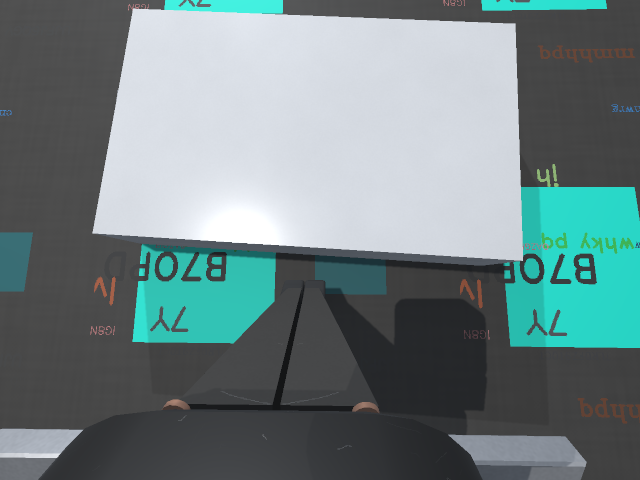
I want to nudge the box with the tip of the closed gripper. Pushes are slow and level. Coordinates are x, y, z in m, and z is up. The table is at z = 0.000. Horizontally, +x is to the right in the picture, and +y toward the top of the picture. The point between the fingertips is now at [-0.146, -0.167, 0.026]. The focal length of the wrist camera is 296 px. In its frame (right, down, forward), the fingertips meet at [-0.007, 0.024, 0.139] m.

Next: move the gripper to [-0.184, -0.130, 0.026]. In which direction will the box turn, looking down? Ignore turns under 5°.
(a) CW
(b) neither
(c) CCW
a

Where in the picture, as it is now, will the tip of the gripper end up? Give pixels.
[228, 215]

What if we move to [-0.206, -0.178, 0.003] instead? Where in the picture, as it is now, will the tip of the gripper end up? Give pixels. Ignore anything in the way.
[198, 309]

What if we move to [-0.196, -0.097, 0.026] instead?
[208, 152]
